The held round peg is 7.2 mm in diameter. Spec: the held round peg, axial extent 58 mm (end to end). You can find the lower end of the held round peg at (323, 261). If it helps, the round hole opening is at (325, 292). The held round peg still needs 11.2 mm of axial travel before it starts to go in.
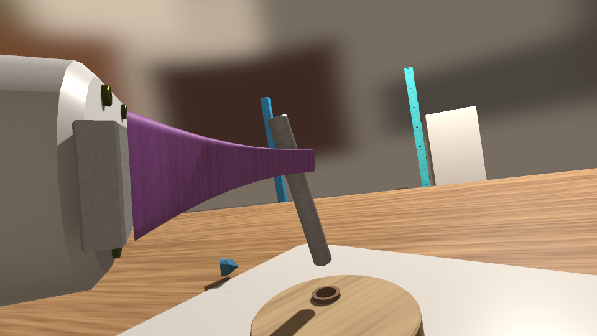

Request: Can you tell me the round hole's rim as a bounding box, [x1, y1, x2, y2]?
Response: [315, 287, 336, 297]
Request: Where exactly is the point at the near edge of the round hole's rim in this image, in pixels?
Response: (326, 297)
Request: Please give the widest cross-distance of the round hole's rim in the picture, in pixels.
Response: 21 px
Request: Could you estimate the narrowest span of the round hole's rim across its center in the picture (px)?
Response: 10 px
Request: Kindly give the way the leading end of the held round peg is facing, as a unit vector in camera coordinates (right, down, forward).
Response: [0.30, 0.94, 0.18]
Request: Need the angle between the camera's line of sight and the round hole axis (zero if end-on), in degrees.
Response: 64°
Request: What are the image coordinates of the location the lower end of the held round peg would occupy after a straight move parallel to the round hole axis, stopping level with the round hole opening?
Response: (328, 289)
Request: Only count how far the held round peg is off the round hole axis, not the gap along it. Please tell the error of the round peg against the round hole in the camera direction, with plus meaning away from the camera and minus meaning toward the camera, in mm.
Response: +1.8 mm
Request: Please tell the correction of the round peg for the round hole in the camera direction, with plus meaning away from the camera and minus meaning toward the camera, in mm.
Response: -1.8 mm
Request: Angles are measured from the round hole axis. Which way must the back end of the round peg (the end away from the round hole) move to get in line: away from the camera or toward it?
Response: Away from the camera
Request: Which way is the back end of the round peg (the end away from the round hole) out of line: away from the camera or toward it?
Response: Toward it
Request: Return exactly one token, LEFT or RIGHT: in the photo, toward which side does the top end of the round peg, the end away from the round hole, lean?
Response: LEFT
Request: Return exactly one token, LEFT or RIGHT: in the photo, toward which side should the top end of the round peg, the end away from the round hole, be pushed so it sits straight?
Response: RIGHT
